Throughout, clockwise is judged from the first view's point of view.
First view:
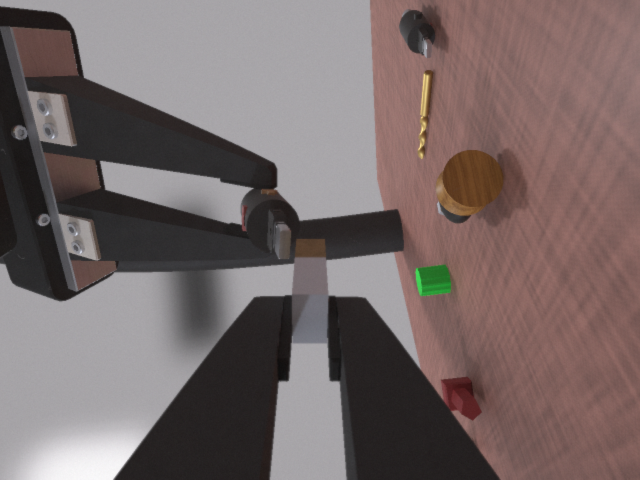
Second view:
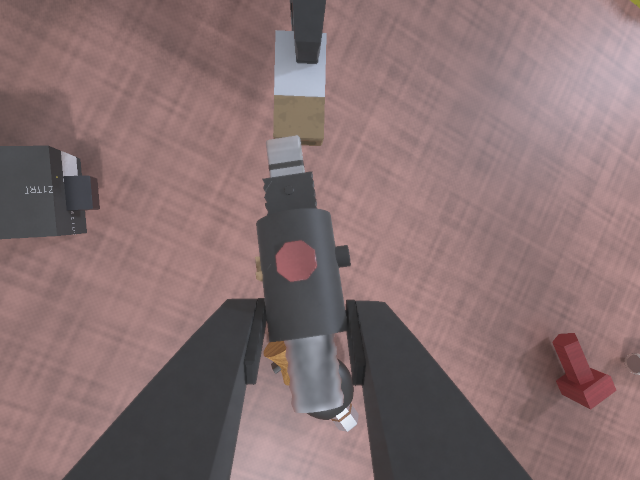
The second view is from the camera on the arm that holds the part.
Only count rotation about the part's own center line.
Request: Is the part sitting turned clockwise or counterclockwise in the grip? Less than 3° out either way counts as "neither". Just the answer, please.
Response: Clockwise

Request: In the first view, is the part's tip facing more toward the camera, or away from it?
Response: Toward

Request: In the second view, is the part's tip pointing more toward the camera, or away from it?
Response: Away
